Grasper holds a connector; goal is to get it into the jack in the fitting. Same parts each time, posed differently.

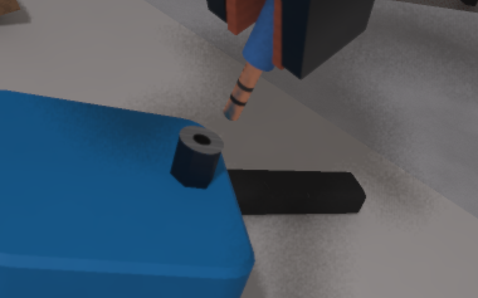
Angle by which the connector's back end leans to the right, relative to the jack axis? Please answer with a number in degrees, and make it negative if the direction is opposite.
8

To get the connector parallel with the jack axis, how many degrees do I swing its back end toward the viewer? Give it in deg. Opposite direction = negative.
-4

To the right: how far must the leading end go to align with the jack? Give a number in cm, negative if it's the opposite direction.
-0.41

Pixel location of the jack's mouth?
[201, 139]

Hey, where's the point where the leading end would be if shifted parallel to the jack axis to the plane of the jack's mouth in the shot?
[220, 145]

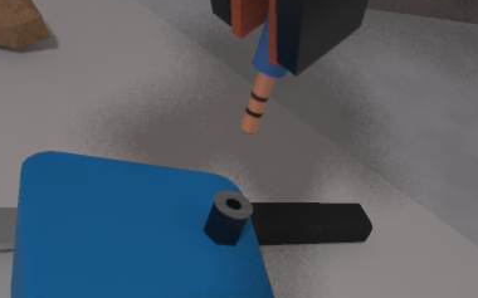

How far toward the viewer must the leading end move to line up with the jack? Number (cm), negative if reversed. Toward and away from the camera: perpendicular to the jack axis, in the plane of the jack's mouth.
-0.55

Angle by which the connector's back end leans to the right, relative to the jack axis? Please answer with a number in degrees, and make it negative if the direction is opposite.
-2

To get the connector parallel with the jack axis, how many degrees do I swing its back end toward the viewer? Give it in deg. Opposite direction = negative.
2

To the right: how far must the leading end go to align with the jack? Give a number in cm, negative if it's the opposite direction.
0.30

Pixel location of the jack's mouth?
[233, 204]

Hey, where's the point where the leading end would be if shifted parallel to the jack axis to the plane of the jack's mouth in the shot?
[216, 212]

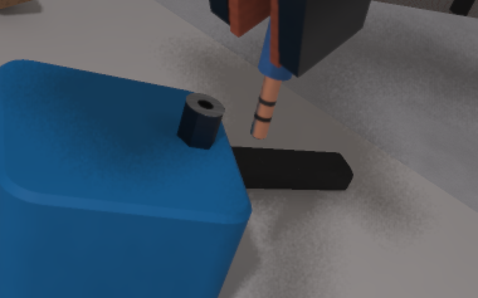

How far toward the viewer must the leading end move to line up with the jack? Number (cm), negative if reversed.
-2.58

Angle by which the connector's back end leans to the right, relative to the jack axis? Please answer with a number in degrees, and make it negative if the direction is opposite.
-5

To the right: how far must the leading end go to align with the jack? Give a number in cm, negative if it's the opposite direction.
-1.30

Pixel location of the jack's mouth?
[205, 104]

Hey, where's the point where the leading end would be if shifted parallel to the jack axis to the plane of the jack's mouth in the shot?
[241, 180]

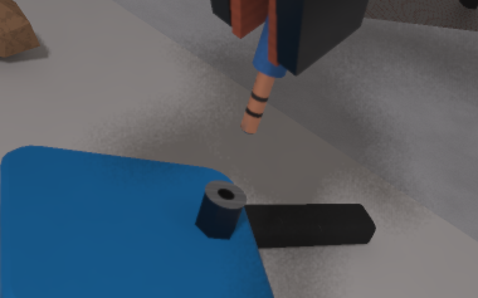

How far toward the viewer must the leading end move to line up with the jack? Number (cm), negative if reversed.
0.00

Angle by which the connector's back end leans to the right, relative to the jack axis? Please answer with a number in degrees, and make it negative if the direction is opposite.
0

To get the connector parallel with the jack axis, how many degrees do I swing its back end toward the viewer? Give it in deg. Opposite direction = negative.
0

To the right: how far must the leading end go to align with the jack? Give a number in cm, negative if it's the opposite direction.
0.00

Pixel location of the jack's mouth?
[226, 194]

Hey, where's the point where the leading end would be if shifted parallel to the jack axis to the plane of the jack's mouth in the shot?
[226, 194]

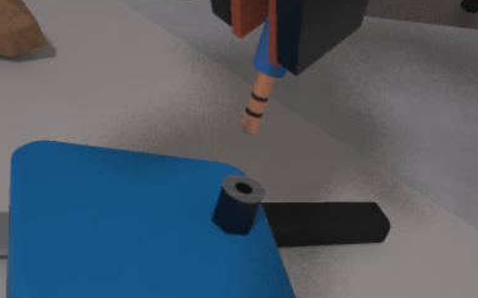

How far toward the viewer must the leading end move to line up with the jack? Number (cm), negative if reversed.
0.27

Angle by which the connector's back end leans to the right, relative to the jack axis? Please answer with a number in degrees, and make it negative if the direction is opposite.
1

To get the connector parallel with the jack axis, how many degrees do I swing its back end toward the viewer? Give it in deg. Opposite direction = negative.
0

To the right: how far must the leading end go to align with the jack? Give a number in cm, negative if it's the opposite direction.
0.31

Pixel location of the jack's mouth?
[243, 188]

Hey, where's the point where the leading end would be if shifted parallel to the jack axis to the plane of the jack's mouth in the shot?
[232, 176]

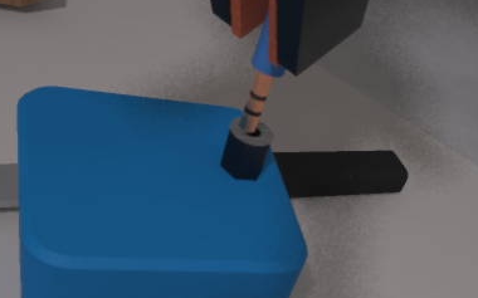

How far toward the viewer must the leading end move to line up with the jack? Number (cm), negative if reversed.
-0.32

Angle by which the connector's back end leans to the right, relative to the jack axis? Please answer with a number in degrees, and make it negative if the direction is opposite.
3

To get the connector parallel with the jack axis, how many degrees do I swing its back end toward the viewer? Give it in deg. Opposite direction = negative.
2

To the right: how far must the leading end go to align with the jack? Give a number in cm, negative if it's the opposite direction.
0.13

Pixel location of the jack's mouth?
[252, 131]

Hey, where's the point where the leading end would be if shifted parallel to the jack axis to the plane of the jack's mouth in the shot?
[243, 137]
